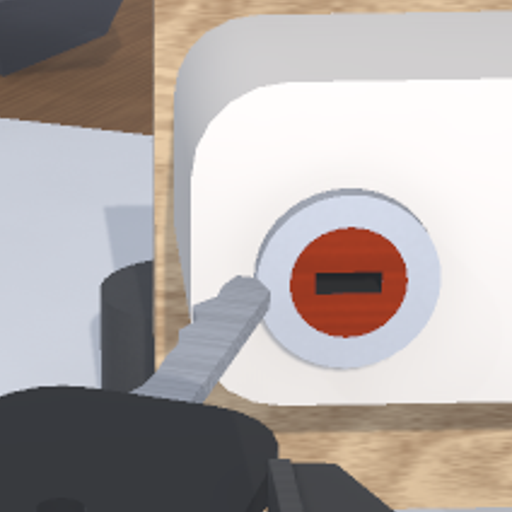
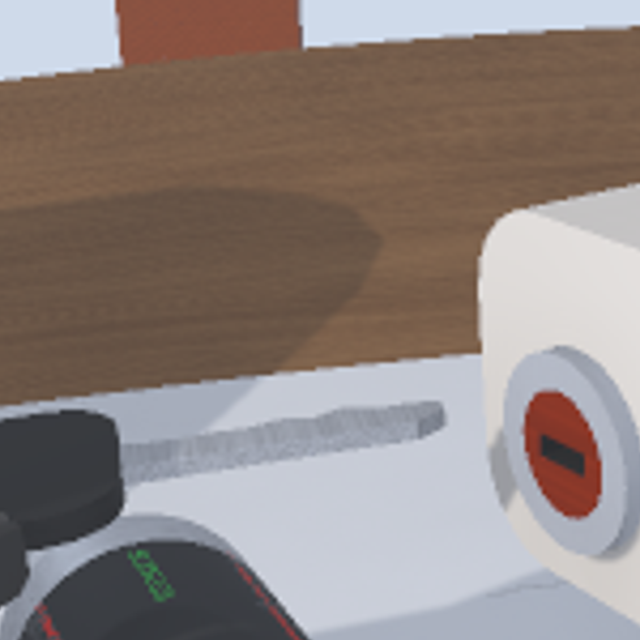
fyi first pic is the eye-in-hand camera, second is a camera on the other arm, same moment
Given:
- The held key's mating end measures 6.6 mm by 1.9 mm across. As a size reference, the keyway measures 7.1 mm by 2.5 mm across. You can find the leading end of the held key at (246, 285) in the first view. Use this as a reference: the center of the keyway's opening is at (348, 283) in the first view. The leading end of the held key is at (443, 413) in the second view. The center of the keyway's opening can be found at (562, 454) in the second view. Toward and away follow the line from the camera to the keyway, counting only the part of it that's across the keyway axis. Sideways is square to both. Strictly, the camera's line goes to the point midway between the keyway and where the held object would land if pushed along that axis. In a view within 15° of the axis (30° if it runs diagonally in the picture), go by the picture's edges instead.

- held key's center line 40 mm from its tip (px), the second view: (28, 478)
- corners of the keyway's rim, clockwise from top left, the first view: (315, 272), (382, 271), (381, 293), (315, 294)
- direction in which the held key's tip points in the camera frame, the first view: [0.35, -0.30, 0.89]

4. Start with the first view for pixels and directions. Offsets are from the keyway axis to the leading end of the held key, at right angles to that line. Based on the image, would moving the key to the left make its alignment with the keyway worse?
Yes

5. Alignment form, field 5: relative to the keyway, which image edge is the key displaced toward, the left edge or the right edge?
Left edge
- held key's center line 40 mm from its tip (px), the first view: (114, 457)
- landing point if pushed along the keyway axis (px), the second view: (492, 398)
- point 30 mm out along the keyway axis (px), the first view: (400, 403)
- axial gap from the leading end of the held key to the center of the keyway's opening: 6 mm
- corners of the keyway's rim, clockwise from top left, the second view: (539, 431), (584, 454), (585, 478), (540, 455)
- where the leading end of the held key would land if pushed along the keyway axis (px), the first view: (241, 265)

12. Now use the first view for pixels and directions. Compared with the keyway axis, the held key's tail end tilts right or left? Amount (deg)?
left, 20°

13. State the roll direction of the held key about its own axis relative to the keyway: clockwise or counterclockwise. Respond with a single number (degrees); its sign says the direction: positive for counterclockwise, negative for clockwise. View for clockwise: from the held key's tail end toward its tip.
0

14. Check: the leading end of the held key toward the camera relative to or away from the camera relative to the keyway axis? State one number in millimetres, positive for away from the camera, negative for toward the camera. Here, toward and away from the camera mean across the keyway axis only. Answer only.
-6
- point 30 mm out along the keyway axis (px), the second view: (275, 547)

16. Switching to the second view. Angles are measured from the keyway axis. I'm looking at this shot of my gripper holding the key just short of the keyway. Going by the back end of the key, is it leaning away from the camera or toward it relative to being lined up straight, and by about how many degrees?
Away from the camera, 19°

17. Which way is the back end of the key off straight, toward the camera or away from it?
Away from the camera, by 19°.
